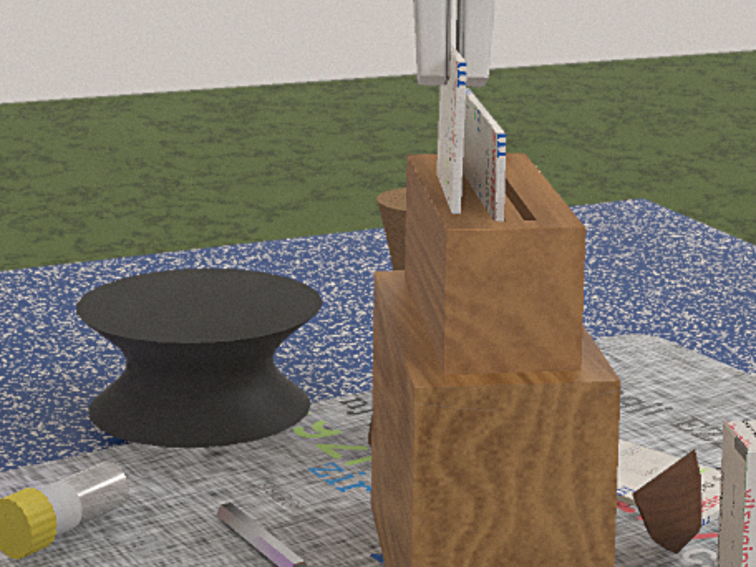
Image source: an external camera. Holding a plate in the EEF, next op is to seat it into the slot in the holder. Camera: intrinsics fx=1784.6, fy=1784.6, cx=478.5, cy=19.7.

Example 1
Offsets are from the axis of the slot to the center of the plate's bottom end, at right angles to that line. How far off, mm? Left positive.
18 mm
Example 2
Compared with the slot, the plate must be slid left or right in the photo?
Right
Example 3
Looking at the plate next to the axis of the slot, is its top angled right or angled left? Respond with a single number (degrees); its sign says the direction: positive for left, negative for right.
-1.2
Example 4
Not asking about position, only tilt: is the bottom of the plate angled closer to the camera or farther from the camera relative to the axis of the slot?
Closer
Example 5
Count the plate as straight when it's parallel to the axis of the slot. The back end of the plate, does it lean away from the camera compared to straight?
Yes
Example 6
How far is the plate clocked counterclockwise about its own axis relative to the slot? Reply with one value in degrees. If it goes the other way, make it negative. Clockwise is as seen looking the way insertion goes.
-4.5
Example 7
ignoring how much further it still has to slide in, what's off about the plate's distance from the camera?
it's too close
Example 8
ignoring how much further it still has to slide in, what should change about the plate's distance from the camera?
make it farther
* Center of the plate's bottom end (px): (447, 193)
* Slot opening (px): (509, 190)
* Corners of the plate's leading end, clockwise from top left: (436, 174), (444, 175), (460, 213), (451, 213)
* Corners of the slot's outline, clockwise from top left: (484, 164), (495, 164), (536, 220), (524, 220)
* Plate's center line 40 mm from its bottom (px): (453, 57)
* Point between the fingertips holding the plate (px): (452, 81)
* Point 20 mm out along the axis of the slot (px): (510, 126)
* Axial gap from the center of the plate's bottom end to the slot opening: 3 mm
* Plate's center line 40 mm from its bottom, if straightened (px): (450, 58)
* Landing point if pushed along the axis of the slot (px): (447, 202)
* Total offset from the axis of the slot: 24 mm
